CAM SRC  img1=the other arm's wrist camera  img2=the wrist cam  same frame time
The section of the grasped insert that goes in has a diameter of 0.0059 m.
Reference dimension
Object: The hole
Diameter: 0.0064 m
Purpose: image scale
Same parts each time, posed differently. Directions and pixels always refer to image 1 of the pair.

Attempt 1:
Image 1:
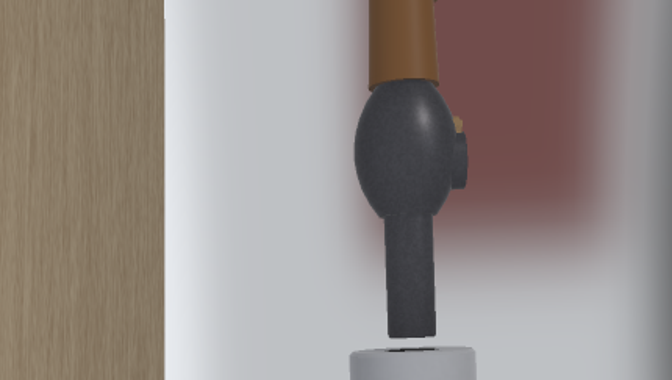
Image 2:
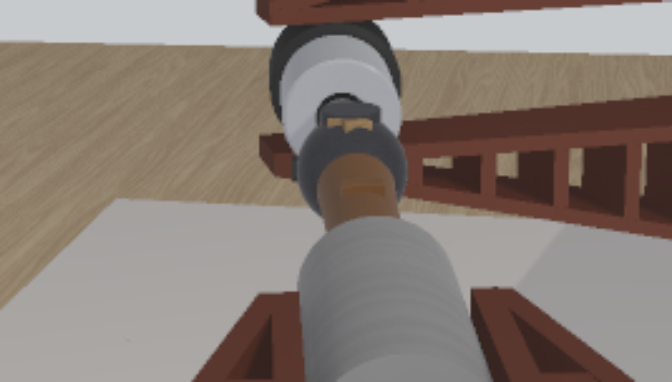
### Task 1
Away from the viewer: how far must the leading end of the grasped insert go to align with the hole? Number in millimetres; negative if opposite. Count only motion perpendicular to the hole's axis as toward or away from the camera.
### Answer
0

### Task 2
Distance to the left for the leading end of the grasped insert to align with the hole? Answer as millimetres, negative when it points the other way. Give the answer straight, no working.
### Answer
0
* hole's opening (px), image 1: (411, 349)
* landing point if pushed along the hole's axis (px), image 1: (412, 349)

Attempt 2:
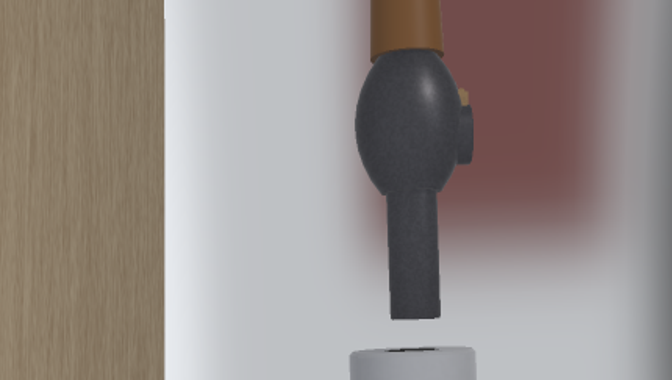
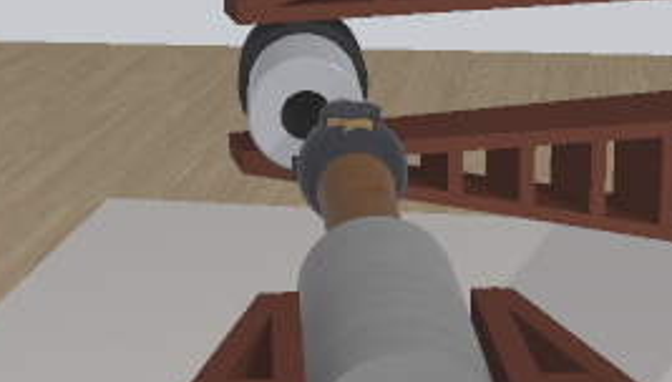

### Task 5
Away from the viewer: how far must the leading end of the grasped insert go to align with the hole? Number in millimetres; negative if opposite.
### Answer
4

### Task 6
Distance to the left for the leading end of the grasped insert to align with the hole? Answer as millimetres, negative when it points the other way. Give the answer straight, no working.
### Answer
1
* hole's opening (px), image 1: (411, 349)
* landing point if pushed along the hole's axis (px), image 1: (416, 351)

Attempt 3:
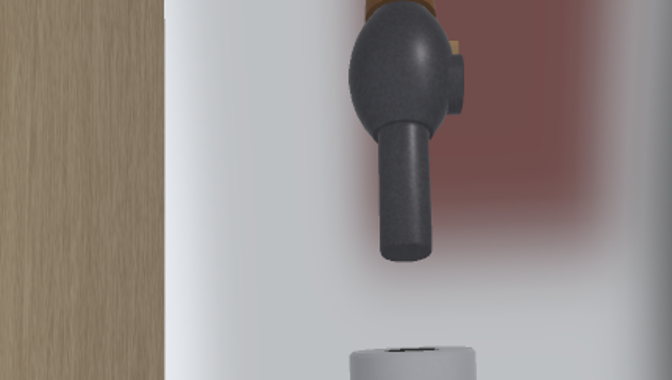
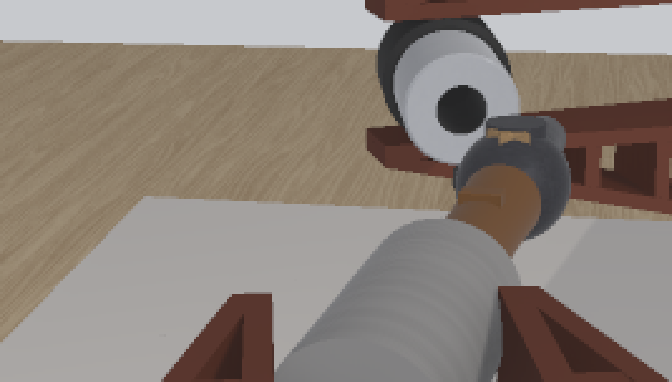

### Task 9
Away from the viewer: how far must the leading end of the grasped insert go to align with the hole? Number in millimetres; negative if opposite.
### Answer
9

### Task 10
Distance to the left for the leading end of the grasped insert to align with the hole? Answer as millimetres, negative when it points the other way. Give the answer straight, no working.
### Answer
0
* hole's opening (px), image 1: (411, 349)
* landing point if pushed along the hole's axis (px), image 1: (409, 353)

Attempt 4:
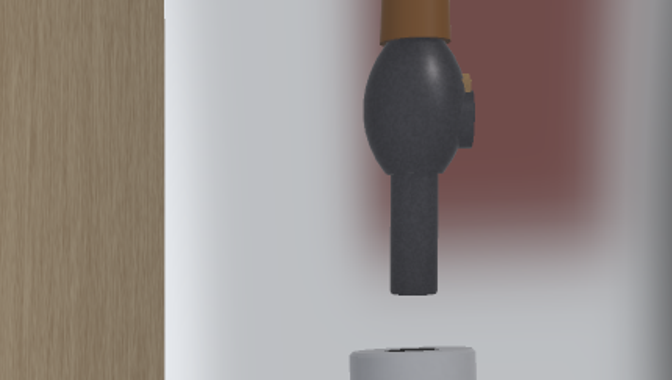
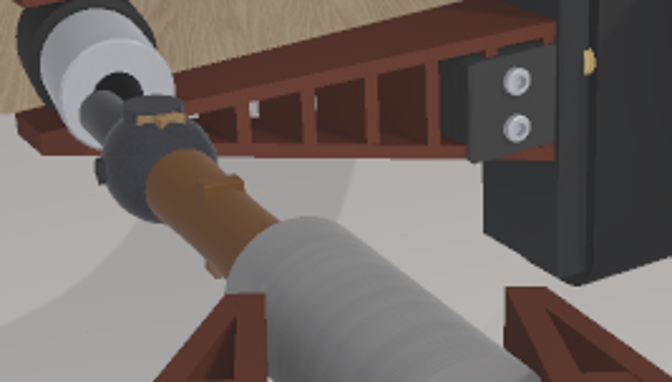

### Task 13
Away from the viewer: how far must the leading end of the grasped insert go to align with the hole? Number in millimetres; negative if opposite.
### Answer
-4

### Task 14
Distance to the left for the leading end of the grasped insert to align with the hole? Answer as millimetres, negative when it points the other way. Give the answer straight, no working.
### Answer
0
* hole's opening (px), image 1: (411, 349)
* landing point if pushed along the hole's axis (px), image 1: (415, 348)
